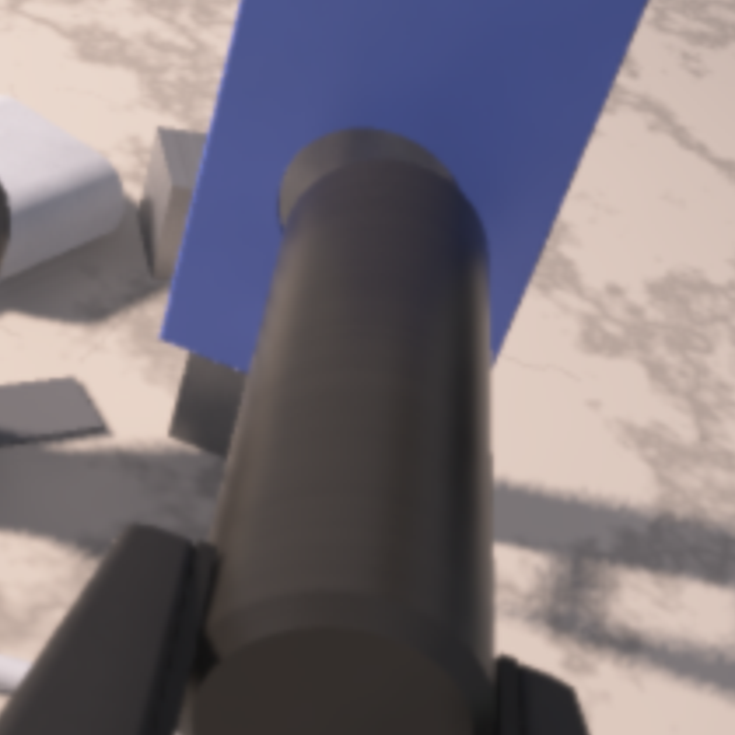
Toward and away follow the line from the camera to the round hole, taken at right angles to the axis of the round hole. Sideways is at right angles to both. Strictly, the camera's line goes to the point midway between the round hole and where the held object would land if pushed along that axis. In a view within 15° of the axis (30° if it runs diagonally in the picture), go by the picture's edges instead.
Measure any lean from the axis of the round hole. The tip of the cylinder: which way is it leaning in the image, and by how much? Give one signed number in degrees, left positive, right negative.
8.0°

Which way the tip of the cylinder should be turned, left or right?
It should be turned to the right.

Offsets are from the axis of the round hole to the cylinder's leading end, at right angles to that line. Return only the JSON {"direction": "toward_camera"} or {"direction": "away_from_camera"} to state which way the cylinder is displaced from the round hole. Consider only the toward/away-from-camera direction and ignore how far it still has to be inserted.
{"direction": "toward_camera"}

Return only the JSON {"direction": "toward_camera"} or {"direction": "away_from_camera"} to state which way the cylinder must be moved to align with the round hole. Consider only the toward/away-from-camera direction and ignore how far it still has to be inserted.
{"direction": "away_from_camera"}

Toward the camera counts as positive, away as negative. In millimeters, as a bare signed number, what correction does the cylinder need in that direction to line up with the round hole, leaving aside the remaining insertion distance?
-3.5

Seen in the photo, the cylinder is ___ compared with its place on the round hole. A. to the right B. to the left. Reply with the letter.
A

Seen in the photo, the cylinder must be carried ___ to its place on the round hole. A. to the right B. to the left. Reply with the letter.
B

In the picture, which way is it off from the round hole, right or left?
right

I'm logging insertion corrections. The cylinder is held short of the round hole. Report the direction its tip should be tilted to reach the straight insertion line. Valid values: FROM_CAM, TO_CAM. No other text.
TO_CAM

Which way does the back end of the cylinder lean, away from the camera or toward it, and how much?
Toward the camera, 4.8 degrees.
